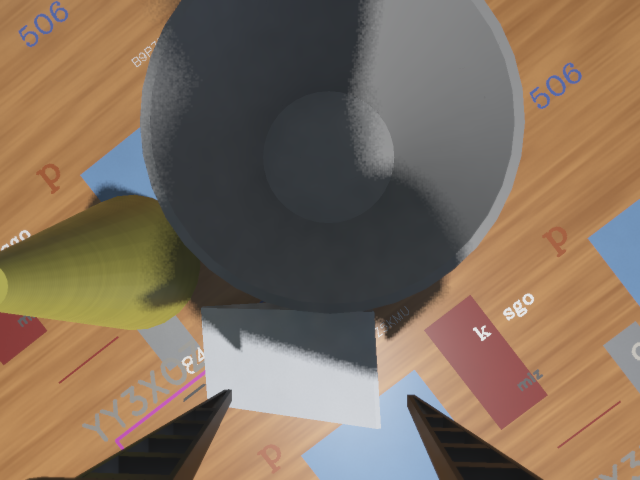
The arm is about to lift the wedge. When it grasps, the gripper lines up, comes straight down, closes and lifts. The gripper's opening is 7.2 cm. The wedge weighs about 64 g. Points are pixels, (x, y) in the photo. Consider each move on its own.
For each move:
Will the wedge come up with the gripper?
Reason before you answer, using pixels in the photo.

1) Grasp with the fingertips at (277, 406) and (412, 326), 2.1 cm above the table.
Way in: clear.
The fingers overlap it by 0.9 cm from their tips.
They meet a corner or a slope.
That's too steep for friction to hold.
Answer: No

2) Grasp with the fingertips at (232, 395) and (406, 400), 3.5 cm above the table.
Way in: clear.
Between the pads: nothing. They close 0.6 cm short of it.
Answer: No
